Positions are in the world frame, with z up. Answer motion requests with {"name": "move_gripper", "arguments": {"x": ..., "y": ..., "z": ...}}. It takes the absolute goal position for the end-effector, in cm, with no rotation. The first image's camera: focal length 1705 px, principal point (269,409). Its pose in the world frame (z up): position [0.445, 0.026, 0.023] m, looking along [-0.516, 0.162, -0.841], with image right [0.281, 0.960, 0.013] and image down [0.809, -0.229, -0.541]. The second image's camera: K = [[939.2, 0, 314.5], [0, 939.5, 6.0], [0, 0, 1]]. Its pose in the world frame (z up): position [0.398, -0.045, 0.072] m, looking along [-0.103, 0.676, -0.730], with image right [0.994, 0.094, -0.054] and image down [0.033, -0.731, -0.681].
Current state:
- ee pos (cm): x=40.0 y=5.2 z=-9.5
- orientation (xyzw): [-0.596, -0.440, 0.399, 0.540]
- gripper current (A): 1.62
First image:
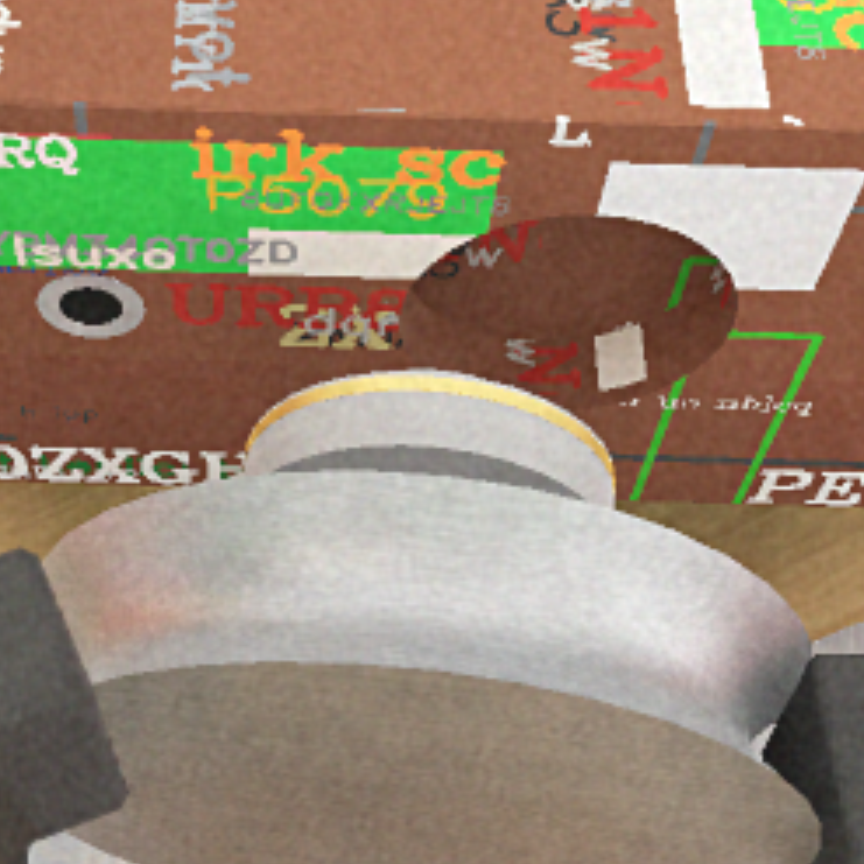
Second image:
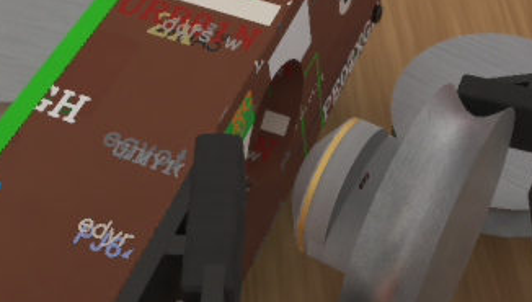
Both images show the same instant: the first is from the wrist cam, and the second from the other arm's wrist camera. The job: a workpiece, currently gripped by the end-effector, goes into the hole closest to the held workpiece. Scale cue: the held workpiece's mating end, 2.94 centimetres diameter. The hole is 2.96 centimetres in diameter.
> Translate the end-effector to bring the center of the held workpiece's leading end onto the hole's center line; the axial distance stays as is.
{"name": "move_gripper", "arguments": {"x": 40.4, "y": 6.4, "z": -10.0}}
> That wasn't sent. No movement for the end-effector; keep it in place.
{"name": "move_gripper", "arguments": {"x": 40.0, "y": 5.2, "z": -9.5}}
